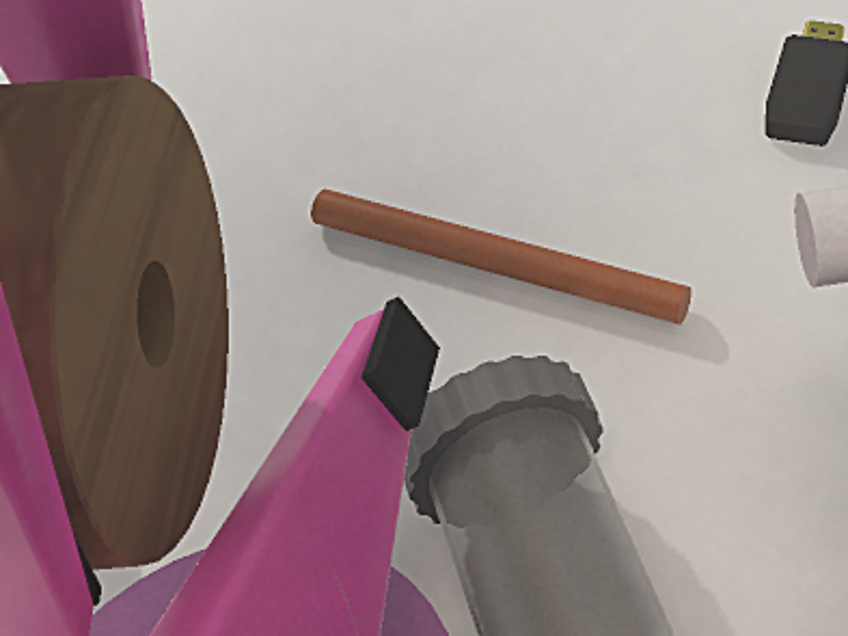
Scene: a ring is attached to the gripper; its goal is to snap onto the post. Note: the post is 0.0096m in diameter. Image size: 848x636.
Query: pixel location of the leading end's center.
(156, 314)

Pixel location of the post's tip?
(805, 240)

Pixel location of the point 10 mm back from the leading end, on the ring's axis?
(47, 322)

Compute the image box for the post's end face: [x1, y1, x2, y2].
[794, 193, 817, 287]

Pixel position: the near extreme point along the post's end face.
(814, 239)

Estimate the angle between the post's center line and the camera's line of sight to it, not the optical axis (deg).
79°

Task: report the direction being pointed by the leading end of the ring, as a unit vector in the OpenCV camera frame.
[1.00, -0.07, 0.05]

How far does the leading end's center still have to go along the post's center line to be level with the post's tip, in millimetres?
62.2 mm

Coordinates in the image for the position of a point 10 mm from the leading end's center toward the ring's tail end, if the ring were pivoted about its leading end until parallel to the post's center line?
(45, 330)

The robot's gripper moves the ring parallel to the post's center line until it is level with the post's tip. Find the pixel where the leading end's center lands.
(806, 217)

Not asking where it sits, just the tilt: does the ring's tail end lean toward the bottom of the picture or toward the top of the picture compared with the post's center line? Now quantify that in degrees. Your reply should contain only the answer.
Up, 4°

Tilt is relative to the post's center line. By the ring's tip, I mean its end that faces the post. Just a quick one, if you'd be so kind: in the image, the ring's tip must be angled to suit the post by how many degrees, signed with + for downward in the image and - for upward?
-4°

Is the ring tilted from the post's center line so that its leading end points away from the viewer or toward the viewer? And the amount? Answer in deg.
Toward, 3°

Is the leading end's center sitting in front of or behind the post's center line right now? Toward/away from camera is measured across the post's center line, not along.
In front
